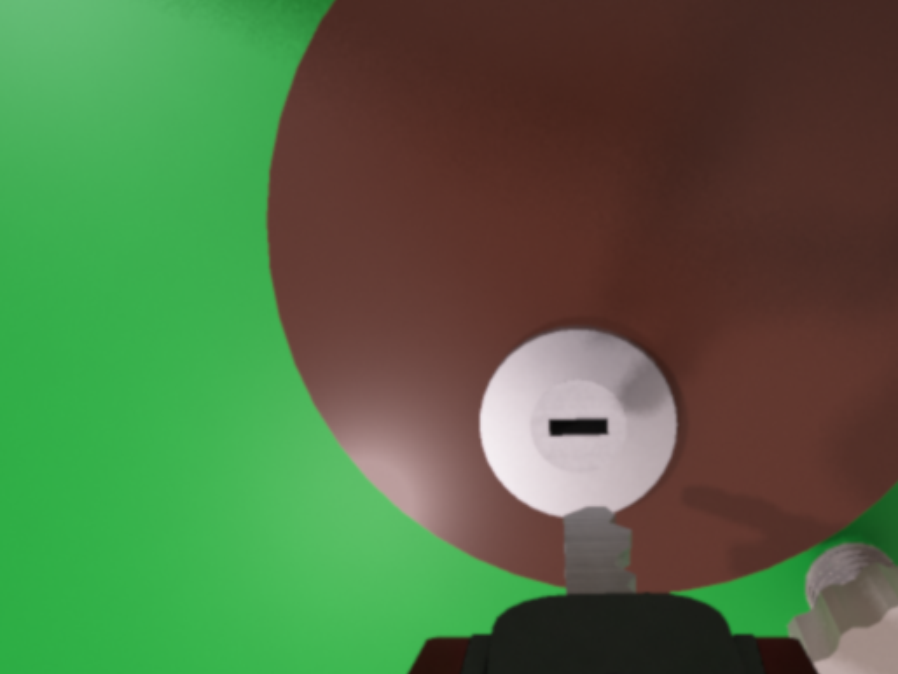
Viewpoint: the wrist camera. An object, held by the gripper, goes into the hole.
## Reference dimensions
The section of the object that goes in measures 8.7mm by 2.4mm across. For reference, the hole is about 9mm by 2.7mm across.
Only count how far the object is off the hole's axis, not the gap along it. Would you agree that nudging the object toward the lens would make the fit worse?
No
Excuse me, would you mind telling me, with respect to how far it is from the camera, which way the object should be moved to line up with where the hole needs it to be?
Nearer the camera
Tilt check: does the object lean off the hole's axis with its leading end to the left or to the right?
Left
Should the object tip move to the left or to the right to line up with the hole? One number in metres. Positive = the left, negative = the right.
+0.003
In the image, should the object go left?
Yes
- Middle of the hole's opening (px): (578, 427)
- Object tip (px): (595, 514)
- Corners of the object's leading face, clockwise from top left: (586, 506), (605, 506), (605, 522), (586, 523)
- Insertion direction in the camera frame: [-0.01, -0.35, 0.94]
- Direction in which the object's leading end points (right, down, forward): [-0.05, -0.34, 0.94]
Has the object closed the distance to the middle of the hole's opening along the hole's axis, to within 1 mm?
No
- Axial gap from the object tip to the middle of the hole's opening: 0.022 m
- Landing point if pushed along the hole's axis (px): (595, 463)
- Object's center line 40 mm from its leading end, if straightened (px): (596, 662)
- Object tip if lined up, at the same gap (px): (576, 473)
